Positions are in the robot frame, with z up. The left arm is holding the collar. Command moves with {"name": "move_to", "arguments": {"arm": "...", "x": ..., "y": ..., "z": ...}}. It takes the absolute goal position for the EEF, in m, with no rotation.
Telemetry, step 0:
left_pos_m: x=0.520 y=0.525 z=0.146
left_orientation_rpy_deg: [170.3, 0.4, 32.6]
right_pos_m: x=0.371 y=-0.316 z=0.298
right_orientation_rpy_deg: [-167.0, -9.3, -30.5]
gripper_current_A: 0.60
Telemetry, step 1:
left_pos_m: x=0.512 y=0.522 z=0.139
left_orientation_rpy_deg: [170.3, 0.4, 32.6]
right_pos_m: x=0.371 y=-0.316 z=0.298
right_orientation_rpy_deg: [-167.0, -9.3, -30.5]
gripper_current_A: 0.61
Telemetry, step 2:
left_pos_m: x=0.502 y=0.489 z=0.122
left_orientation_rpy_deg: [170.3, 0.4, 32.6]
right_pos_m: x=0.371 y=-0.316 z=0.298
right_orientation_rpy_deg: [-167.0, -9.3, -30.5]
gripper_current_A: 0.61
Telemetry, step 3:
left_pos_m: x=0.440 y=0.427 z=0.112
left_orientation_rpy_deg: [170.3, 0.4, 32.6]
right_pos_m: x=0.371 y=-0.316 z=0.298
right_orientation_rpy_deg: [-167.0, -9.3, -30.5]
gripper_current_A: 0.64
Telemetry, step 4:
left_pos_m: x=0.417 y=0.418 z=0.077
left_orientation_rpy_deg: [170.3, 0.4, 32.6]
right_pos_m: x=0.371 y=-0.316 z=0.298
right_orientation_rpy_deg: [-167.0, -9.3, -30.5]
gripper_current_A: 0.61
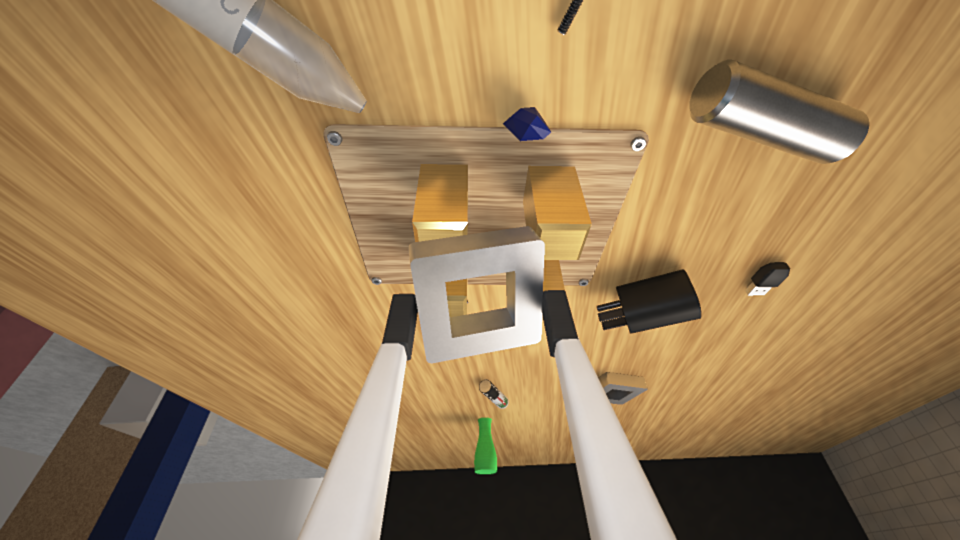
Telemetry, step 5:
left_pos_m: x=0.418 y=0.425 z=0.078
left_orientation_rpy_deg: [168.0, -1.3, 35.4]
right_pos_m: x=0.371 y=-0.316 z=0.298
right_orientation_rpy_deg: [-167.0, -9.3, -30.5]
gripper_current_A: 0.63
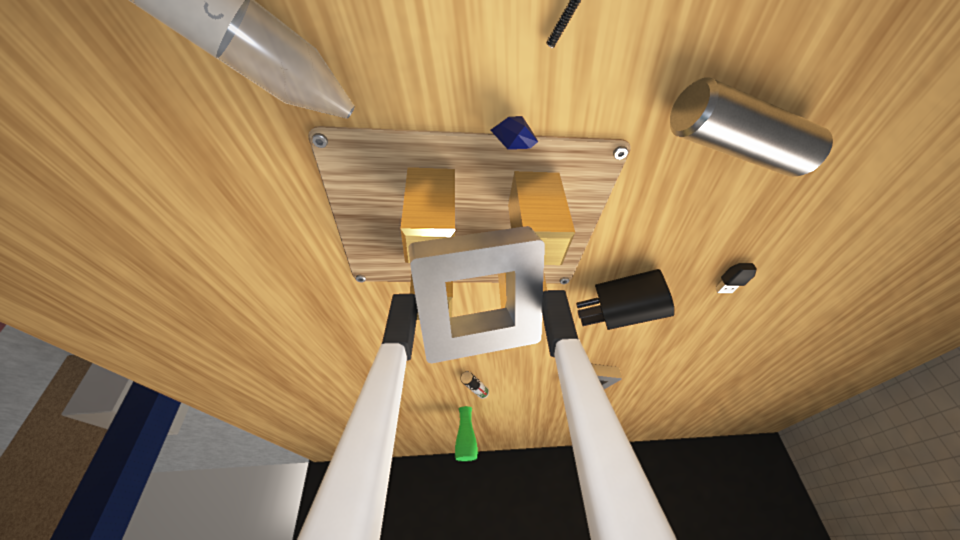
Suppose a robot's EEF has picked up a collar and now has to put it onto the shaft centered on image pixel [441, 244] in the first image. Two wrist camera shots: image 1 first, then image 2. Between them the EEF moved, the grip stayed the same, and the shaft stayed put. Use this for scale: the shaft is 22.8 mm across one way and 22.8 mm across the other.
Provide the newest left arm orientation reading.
[168.0, -1.3, 35.4]

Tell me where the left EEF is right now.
x=0.418 y=0.425 z=0.078
